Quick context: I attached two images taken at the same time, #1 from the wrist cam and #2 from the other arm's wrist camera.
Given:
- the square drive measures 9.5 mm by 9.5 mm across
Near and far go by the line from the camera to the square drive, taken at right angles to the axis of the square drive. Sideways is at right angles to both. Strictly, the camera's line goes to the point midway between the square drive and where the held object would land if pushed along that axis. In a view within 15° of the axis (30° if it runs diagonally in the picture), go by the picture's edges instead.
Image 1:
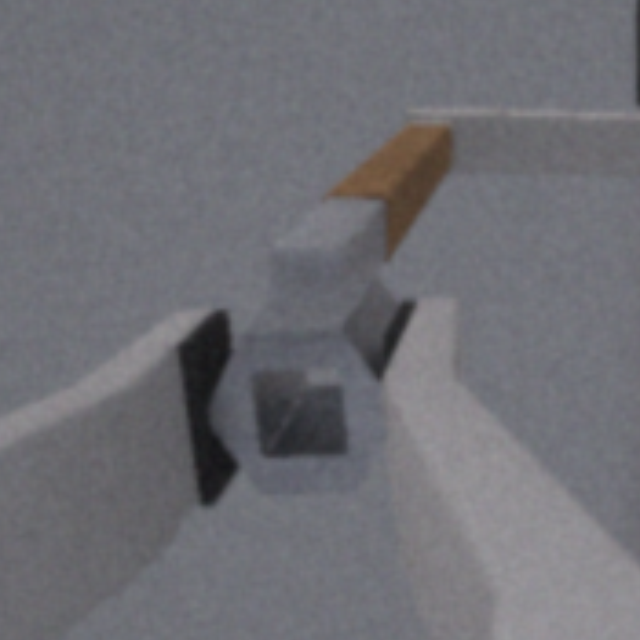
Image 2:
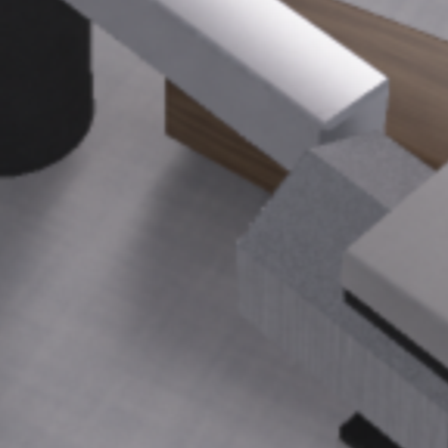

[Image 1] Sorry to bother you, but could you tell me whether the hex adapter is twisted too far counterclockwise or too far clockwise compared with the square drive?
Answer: Counterclockwise
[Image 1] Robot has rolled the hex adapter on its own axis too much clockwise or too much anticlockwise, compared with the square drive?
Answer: anticlockwise
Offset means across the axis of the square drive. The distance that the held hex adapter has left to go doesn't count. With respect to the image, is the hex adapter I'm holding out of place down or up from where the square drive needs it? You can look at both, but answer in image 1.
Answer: down
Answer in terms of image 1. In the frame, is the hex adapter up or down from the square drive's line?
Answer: It's down from the line in the frame.
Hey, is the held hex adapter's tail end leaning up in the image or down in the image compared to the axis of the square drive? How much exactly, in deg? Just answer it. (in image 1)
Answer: 0 deg
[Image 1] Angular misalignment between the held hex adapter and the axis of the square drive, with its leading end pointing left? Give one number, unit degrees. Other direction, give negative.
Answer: 0
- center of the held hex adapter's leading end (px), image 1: (341, 347)
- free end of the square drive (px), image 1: (306, 285)
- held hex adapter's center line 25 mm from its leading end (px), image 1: (301, 411)
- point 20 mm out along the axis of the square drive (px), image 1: (270, 327)
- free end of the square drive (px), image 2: (356, 138)
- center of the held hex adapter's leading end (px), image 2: (306, 219)
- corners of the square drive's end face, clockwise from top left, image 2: (329, 130), (389, 86), (382, 145), (323, 189)
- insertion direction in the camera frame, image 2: [-0.73, -0.50, 0.46]
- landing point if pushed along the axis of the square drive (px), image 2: (297, 212)
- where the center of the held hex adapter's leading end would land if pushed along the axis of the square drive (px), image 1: (343, 344)
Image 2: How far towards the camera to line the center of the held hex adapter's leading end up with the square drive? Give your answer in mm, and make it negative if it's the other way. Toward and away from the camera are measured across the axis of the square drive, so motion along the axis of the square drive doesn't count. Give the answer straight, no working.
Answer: -0.5
